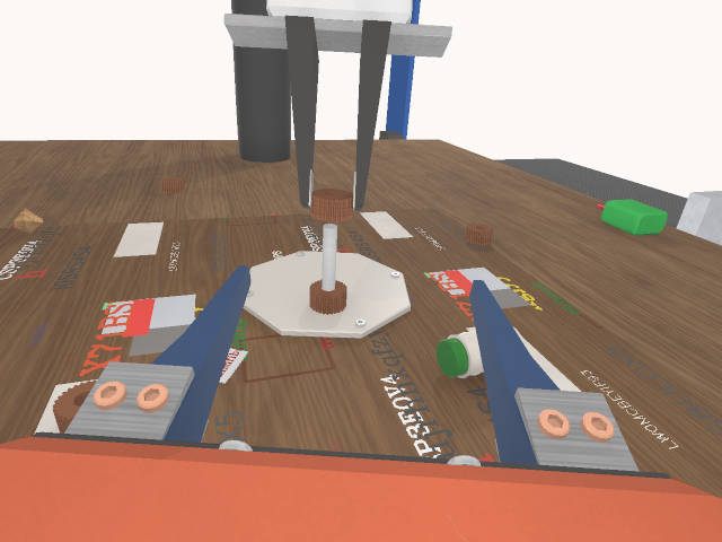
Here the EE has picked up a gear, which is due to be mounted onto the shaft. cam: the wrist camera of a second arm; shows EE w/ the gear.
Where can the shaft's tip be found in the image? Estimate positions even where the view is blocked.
[330, 226]

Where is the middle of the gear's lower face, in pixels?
[331, 215]

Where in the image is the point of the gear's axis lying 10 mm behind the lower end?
[332, 198]

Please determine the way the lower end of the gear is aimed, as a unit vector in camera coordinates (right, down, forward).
[-0.06, 0.91, 0.41]

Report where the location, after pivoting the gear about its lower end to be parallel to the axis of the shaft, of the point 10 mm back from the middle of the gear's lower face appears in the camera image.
[332, 198]

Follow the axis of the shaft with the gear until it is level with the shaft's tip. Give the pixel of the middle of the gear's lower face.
[331, 229]

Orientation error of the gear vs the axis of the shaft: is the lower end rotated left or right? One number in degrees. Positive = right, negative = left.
-1

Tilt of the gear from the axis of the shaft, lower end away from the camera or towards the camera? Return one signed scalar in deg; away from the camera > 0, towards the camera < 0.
-1

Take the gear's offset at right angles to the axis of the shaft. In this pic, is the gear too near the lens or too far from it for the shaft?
Too near

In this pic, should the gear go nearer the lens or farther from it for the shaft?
Farther
